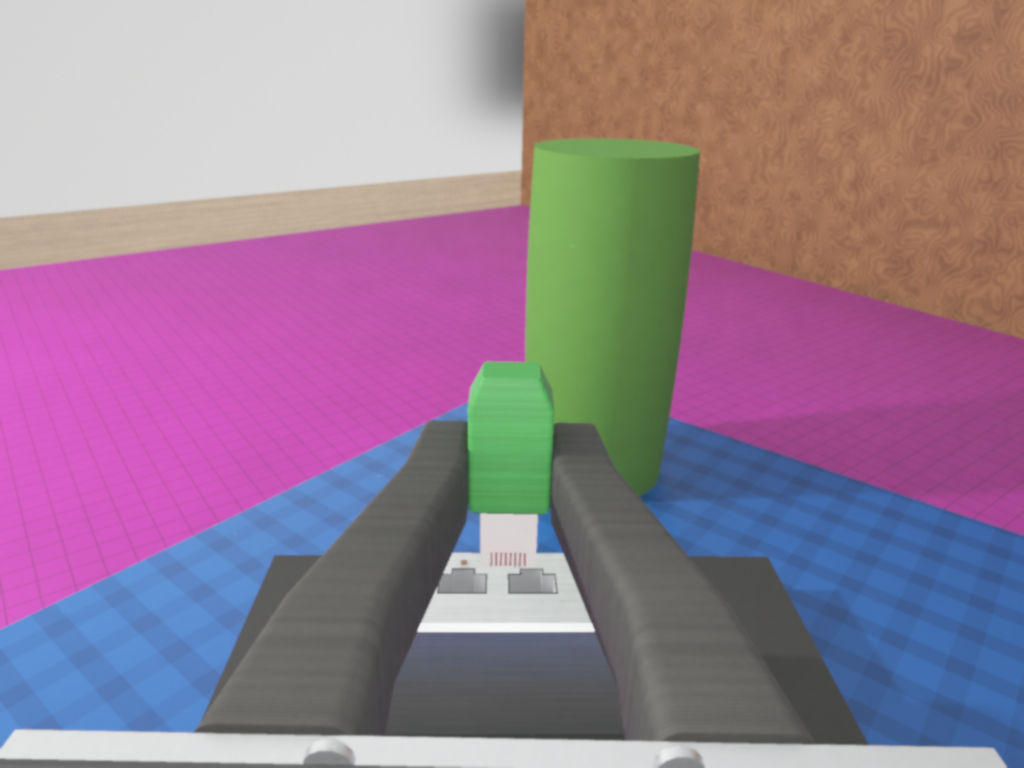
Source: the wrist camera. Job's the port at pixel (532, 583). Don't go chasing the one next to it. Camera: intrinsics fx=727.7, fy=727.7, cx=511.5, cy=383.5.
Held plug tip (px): [508, 558]
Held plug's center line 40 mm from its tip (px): [511, 388]
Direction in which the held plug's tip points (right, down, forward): [-0.02, 0.91, 0.41]
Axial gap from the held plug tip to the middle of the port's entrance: 30.6 mm
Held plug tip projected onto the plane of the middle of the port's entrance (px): [506, 664]
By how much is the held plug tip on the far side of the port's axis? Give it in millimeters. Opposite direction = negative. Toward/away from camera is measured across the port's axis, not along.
-28.7
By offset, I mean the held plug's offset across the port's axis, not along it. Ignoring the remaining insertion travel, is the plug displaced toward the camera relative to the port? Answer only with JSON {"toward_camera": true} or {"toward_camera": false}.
{"toward_camera": true}
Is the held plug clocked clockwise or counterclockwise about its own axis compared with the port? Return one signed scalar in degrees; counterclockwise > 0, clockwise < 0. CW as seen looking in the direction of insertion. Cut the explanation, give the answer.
-1
